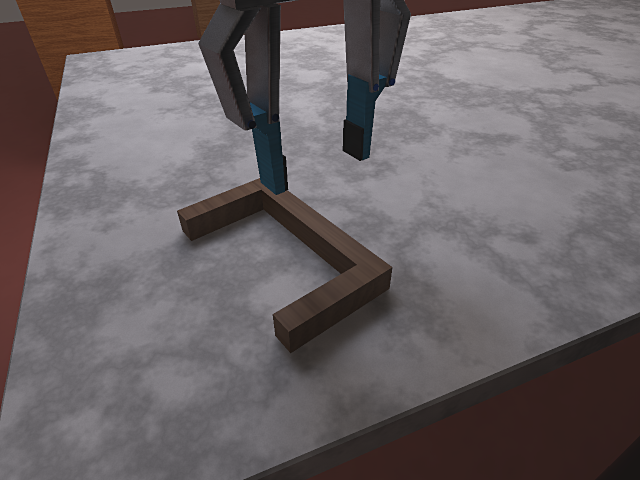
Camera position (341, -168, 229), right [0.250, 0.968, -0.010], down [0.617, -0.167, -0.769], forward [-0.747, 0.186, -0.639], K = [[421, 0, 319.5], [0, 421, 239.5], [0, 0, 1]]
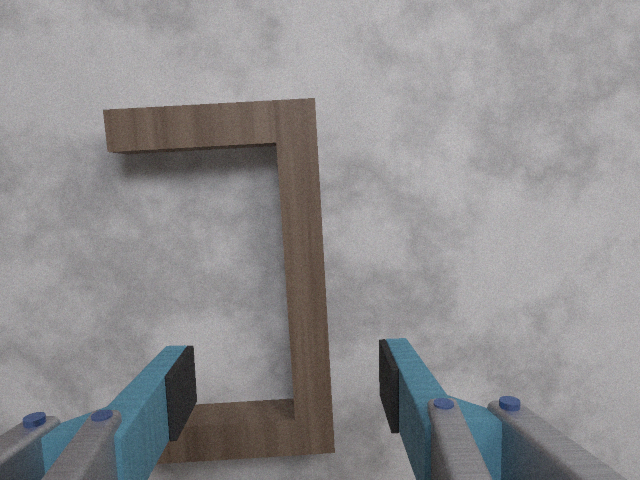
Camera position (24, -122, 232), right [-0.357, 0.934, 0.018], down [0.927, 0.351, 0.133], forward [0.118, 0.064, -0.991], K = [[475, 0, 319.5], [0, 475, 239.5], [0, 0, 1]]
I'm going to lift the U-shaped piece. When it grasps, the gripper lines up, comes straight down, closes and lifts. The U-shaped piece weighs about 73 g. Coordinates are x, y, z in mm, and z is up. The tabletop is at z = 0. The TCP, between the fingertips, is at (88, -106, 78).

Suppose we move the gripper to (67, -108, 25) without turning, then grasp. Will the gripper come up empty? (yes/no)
yes

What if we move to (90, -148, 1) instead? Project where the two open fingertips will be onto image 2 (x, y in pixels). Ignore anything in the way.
(151, 285) and (277, 281)

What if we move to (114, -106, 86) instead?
(164, 453) and (353, 446)

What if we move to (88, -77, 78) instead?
(277, 402) and (458, 395)

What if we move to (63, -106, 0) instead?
(250, 263) and (375, 259)

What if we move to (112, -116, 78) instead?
(146, 426) and (327, 420)

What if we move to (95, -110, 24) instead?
(211, 335) and (349, 331)

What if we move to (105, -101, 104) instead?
(172, 471) and (387, 464)

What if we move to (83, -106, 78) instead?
(200, 360) and (384, 354)
